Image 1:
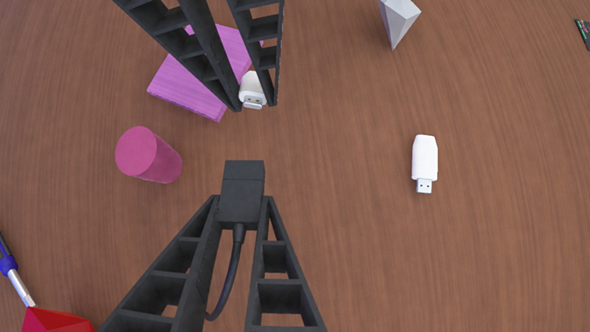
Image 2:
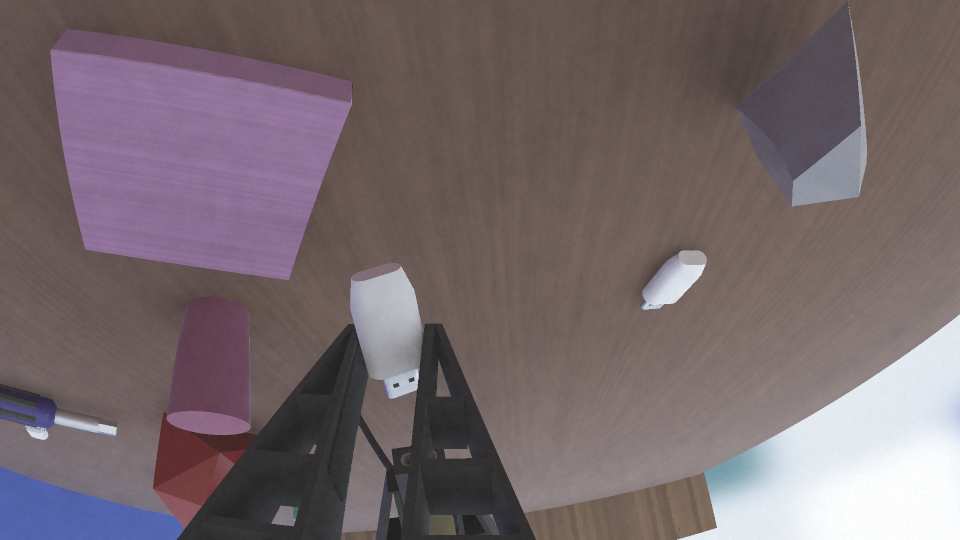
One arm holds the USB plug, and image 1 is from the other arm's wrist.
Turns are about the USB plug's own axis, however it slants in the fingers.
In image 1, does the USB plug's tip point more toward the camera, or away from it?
Toward

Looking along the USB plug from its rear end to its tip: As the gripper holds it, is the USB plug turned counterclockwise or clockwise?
Counterclockwise

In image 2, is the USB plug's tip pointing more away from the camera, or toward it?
Away

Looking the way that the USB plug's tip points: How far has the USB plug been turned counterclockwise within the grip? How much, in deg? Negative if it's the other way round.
26

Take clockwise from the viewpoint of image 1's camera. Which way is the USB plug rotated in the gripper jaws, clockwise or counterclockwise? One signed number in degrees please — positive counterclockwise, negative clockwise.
-26

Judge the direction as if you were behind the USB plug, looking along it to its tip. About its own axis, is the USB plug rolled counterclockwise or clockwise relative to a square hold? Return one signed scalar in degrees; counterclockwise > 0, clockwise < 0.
26
